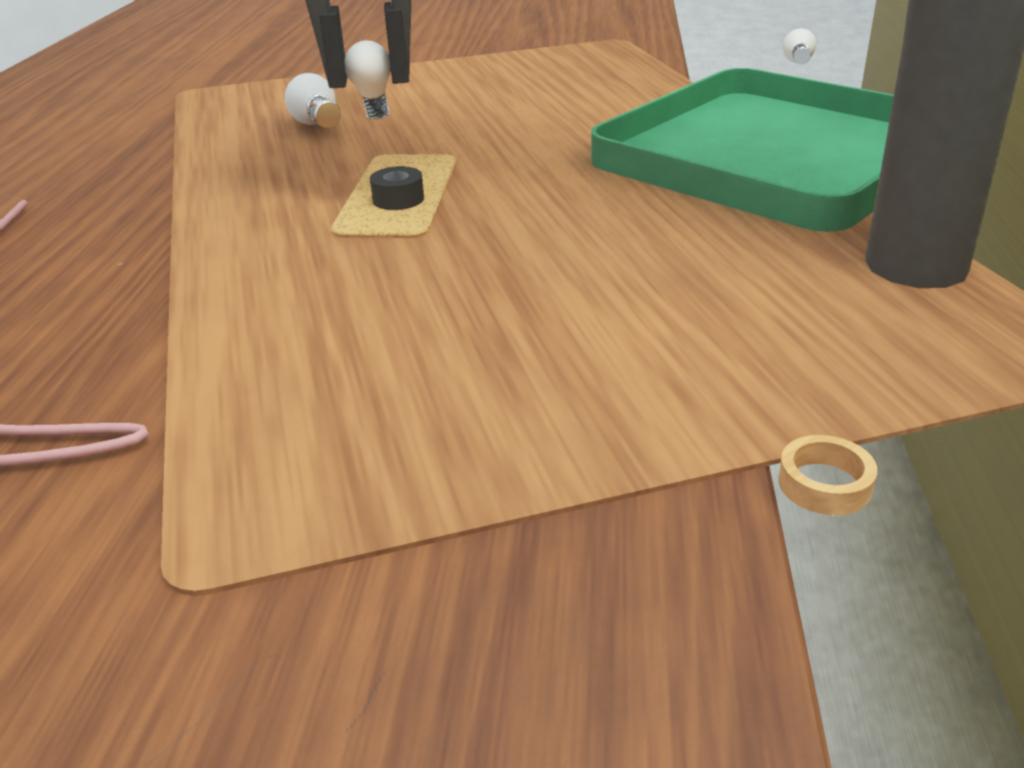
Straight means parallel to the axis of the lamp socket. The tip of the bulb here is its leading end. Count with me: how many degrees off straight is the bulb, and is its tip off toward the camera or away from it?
7.0 degrees, away from the camera.
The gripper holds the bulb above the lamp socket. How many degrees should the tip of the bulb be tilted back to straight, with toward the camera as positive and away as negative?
+7.0°
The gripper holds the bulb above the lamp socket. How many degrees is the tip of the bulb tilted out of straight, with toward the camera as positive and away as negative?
-7.0°
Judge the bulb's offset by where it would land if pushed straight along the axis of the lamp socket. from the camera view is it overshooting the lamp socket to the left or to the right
to the left
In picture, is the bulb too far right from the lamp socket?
No
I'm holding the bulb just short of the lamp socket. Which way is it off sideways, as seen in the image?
Left.
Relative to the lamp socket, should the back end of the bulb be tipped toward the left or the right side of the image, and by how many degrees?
Toward the right side, 4.7 degrees
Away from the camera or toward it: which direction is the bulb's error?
Away from the camera.
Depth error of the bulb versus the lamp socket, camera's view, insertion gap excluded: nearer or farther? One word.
farther
